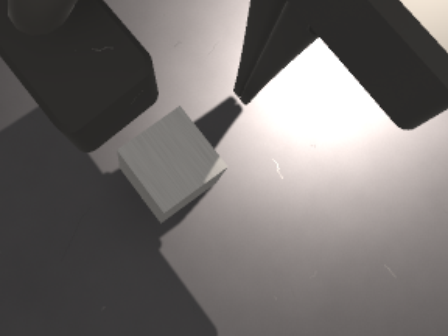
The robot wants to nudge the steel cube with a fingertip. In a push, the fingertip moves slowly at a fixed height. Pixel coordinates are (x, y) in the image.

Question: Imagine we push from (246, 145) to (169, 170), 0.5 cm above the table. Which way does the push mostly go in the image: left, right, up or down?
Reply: left

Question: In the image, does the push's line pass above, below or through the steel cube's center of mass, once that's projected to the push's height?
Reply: Through it

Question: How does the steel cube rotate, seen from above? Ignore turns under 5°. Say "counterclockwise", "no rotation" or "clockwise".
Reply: no rotation
